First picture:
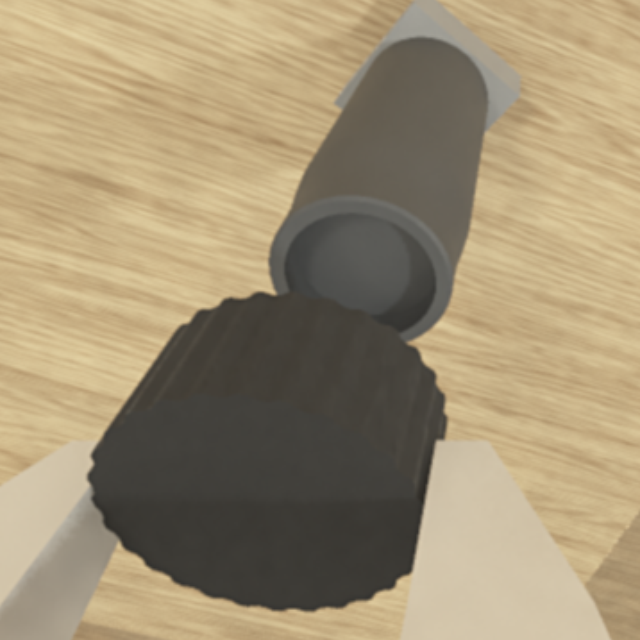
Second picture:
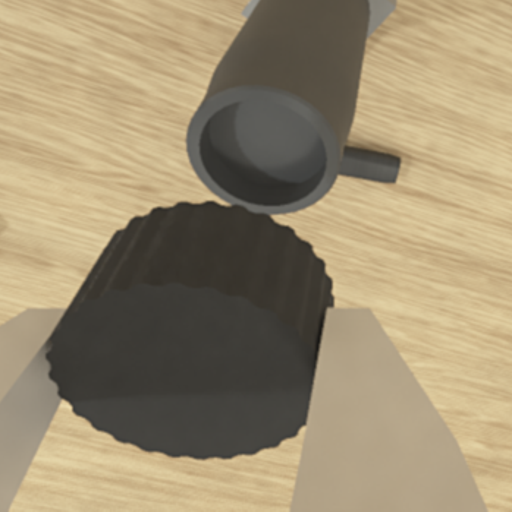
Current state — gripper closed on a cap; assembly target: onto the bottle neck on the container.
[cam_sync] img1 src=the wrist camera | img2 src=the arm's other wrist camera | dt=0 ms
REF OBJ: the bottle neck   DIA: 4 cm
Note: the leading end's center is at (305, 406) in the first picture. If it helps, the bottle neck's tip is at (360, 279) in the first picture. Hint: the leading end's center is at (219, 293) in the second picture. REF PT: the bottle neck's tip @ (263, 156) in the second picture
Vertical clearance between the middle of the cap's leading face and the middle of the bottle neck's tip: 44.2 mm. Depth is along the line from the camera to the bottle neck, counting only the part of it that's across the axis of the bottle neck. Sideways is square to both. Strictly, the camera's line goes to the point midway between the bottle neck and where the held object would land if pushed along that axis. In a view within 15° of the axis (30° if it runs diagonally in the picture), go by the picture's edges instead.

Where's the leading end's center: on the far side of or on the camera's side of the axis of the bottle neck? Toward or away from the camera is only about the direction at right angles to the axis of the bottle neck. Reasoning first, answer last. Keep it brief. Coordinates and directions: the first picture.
The first picture: leading end at (305, 406), bottle neck at (360, 279)
The second picture: leading end at (219, 293), bottle neck at (263, 156)
Let g be the gap along the axis, d the offset away from the first picture's camera, and s the offset to the right in the first picture
s ≈ -1.3 mm
In the first picture it looks 22.4 mm out along the axis: 0.59 g + 0.81 d + 0.01 s = 22.4
In the second picture it looks 29.0 mm out along the axis: 0.58 g - 0.82 d + 0.01 s = 29.0
Solving: g = 43.9 mm, d = -4.3 mm
Answer: Camera's side
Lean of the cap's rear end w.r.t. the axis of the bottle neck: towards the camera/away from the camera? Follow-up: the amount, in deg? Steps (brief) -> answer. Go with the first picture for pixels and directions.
Leading end at (305, 406)
20 mm back along its center line: (264, 509)
If it were straight, that would be at (267, 507)
The difference has a component of 2.5 px away from the camera
At about 4.64 px/mm, that's 2.5 / 4.64 = 0.5 mm
Its rear end leans asin(0.5 / 20) = 1° that way, so its leading end points towards the camera
Answer: 1° away
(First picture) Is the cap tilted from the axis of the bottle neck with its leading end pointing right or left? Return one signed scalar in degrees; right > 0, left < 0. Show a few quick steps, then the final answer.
Leading end at (305, 406)
20 mm back along its center line: (264, 509)
If it were straight, that would be at (267, 507)
The difference has a component of 2.6 px left
At about 7.39 px/mm, that's 2.6 / 7.39 = 0.4 mm
Its rear end leans asin(0.4 / 20) = 1° that way, so its leading end points right
Answer: 1
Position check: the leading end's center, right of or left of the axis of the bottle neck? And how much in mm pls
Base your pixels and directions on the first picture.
1.3 mm left
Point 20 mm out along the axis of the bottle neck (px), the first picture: (340, 336)
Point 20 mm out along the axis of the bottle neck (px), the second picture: (245, 202)
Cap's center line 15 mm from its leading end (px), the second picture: (199, 353)
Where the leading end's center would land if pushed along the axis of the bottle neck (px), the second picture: (263, 170)
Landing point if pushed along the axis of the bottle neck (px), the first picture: (360, 261)
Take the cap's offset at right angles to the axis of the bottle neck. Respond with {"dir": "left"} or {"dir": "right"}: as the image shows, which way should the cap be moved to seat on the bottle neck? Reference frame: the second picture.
{"dir": "left"}
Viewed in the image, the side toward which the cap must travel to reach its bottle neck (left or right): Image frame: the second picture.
Left
